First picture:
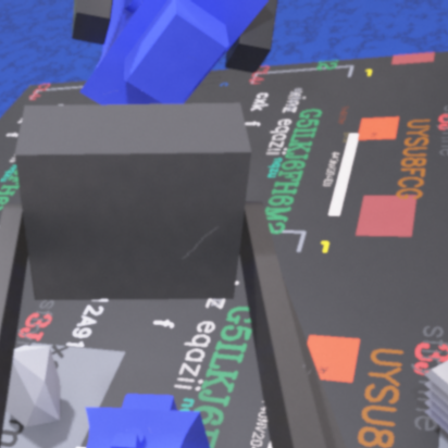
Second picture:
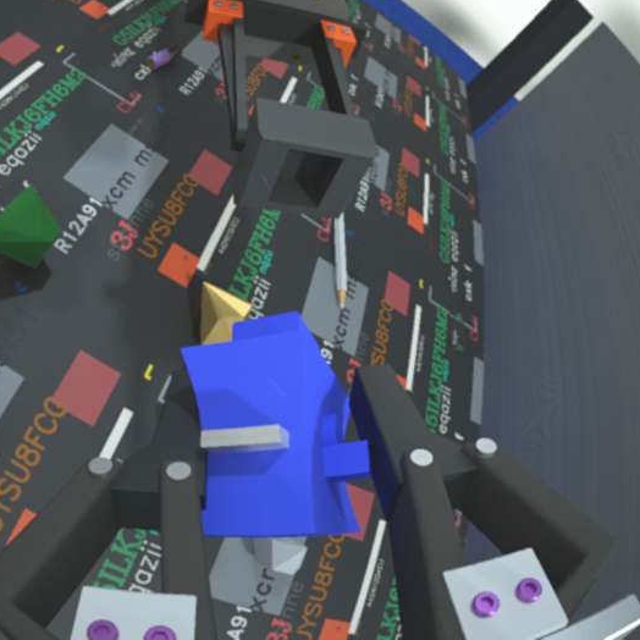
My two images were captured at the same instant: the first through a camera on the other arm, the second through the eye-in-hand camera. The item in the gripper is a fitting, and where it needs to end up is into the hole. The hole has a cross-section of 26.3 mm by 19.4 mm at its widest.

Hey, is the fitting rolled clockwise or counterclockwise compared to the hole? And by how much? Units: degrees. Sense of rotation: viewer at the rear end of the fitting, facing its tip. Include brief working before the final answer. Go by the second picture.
Across its tip, its midline runs from x=250, y=339 to x=308, y=329
Matched to the hole, that would run from x=249, y=331 to x=307, y=337
So it's rolled about 35° counterclockwise
=> 35° counterclockwise

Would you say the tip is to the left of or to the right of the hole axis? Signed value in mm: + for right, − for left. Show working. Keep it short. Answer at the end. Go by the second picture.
Tip at x=279, y=334, hole at x=304, y=180
Gap along the axis ≈ 56.7 mm
Pushed straight in, it lands at x=268, y=183
Its miss has a component of 36.0 px left
Scale that way ≈ 2.89 px/mm
Offset = 36.0 / 2.89 = 12.5 mm
=> -12.5

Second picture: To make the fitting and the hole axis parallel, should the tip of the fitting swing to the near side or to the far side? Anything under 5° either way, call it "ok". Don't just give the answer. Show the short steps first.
If it were straight, the fitting would be seen about 65° from end-on
It's seen about 65° from end-on
Its rear end leans 65 - 65 = 0°
=> ok

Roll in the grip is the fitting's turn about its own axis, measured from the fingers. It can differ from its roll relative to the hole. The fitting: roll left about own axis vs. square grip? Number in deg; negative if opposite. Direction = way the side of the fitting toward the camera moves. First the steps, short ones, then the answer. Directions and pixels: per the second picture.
Across its tip, its midline runs from x=250, y=339 to x=308, y=329
Square in the fingers, that would run from x=248, y=334 to x=309, y=334
So it's rolled about 23° left
=> 23
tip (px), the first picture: x=175, y=64
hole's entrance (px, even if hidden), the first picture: x=133, y=172
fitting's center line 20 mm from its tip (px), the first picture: x=173, y=32
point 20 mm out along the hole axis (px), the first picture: x=133, y=123
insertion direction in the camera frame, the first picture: [-0.01, 0.67, -0.74]
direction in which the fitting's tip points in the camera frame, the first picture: [-0.03, 0.67, -0.74]
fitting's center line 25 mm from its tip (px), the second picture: x=281, y=422
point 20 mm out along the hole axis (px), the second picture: x=310, y=226
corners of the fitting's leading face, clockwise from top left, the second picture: x=234, y=322, x=297, y=310, x=318, y=345, x=263, y=354
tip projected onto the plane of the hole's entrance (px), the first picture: x=188, y=187
